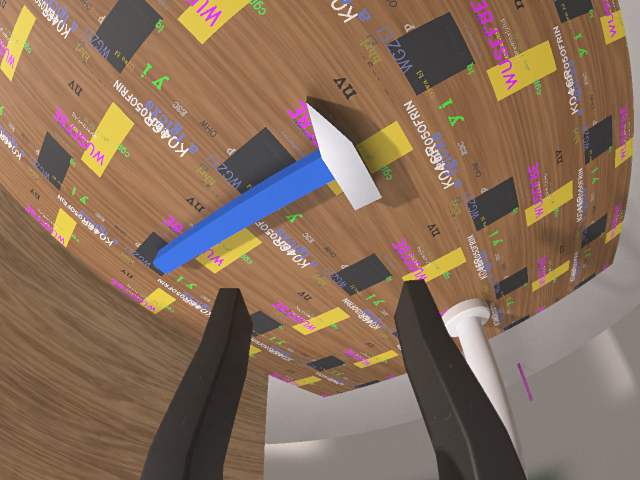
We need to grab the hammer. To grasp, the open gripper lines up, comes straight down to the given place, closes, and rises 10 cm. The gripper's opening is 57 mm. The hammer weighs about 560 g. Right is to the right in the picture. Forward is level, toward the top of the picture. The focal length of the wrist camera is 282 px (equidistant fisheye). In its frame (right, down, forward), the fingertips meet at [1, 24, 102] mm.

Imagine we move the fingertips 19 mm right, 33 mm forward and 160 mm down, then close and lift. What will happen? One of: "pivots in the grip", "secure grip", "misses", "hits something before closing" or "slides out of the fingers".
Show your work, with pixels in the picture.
Open fingertips: [302, 106] and [375, 104]
Their height above the table: 17 mm
Way in: clear.
The fingers overlap it by 10 mm from their tips.
Width at the pads: 12 mm
Once gripped, the pads press on it about 15° from head-on.
Weight: about 560 g
Center of mass: [327, 168], 56 mm horizontally from the middle of where it's gripped
That's more twist than the pads can resist.
Answer: pivots in the grip

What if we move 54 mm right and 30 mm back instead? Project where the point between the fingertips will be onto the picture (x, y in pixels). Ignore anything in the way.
[435, 335]

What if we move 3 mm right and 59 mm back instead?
[328, 369]

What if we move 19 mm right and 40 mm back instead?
[361, 352]

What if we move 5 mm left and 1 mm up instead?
[308, 308]
